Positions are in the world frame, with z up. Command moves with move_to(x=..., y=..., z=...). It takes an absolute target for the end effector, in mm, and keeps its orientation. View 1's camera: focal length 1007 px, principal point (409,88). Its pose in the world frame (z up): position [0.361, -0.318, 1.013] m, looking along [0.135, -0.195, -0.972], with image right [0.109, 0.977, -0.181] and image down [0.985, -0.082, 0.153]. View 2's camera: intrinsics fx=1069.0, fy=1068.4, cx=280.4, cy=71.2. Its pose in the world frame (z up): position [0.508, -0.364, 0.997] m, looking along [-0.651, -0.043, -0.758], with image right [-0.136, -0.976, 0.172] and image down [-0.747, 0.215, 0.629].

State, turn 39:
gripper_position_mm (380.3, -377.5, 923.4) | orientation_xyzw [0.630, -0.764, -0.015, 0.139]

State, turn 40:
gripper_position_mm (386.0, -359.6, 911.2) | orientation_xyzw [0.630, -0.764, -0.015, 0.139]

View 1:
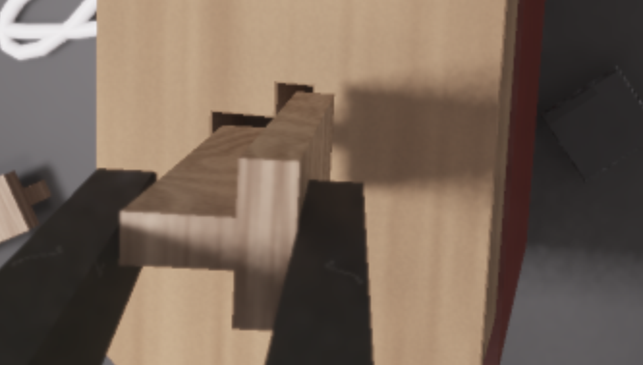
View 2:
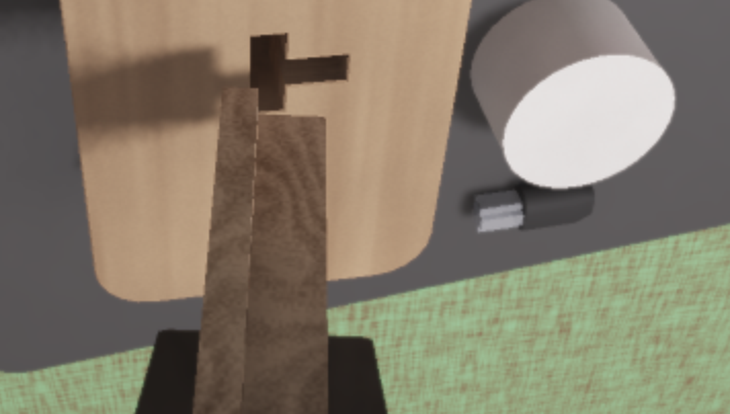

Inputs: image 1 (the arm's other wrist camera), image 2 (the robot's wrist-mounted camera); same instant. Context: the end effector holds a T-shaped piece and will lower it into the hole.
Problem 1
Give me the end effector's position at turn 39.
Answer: (380.3, -377.5, 923.4)
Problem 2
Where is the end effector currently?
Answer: (386.0, -359.6, 911.2)
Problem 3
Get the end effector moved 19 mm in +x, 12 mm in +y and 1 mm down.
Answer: move_to(x=405.0, y=-347.6, z=910.2)
